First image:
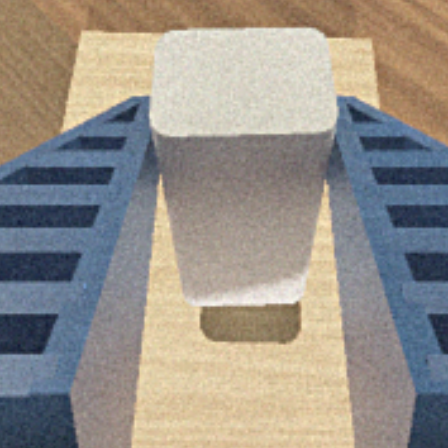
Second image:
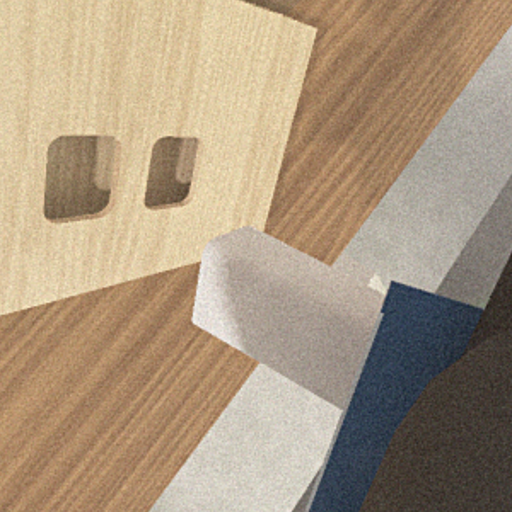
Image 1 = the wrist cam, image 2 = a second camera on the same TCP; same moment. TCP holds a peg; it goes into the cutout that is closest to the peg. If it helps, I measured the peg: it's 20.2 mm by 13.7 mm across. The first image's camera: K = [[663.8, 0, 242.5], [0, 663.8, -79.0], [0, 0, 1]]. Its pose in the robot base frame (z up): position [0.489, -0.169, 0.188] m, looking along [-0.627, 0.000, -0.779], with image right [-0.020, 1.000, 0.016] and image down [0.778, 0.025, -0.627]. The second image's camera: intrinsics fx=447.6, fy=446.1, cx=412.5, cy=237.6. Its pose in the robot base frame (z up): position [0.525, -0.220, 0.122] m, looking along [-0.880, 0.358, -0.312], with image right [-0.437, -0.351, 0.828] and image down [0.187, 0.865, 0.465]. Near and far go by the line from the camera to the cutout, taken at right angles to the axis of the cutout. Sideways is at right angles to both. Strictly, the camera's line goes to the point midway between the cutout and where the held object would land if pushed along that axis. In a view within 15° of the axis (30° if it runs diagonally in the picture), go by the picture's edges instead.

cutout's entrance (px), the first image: [250, 300]
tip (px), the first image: [242, 260]
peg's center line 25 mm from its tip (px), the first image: [242, 195]
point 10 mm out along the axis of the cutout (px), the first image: [251, 292]
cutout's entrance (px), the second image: [84, 179]
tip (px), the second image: [223, 274]
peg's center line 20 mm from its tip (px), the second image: [305, 319]
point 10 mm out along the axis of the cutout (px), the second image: [109, 197]
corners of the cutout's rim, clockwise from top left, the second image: [48, 134], [123, 135], [113, 216], [42, 226]
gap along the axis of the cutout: 51 mm
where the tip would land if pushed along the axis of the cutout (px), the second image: [75, 170]
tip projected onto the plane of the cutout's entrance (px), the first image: [239, 311]

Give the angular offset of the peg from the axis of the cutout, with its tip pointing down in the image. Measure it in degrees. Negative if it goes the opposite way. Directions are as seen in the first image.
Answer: +7

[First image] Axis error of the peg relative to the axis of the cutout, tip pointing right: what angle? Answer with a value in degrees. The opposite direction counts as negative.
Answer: +1

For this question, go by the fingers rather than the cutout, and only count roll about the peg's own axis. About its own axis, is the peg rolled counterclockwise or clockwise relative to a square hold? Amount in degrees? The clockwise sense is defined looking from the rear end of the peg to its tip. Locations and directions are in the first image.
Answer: 2° counterclockwise

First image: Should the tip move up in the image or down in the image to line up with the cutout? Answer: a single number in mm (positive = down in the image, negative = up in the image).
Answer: -2

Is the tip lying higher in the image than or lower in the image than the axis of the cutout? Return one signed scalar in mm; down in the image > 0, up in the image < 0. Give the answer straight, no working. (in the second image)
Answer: -1

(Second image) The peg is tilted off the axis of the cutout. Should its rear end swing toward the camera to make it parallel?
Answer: yes
